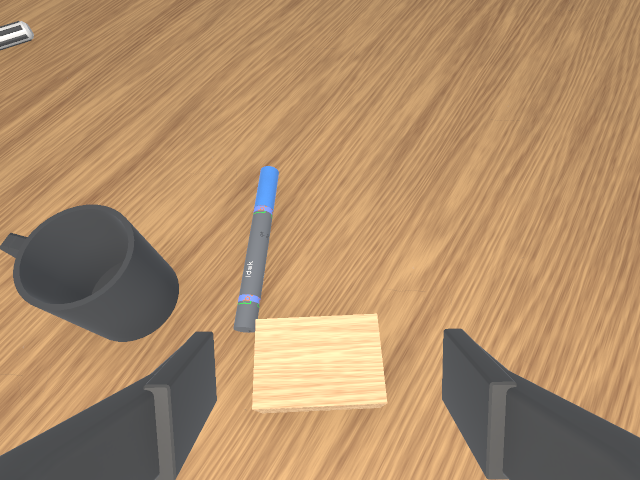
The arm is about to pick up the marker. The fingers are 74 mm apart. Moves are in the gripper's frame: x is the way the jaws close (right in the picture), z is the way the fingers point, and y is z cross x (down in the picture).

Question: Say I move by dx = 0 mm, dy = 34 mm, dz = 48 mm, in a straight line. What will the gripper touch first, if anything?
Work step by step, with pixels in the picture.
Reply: Path of the gripper's tip: (328, 365) to (328, 387)
Height above the table: 144 mm to 85 mm
Nothing is in the way.
Answer: Nothing
